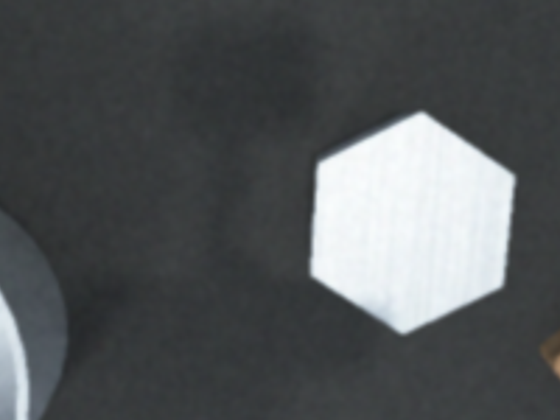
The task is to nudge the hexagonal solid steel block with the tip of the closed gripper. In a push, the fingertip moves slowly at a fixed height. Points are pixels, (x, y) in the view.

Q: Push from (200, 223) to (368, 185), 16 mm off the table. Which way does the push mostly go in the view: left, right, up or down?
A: right

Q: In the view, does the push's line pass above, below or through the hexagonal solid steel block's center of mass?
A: Above it

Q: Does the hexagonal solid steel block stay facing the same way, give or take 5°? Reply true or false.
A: false
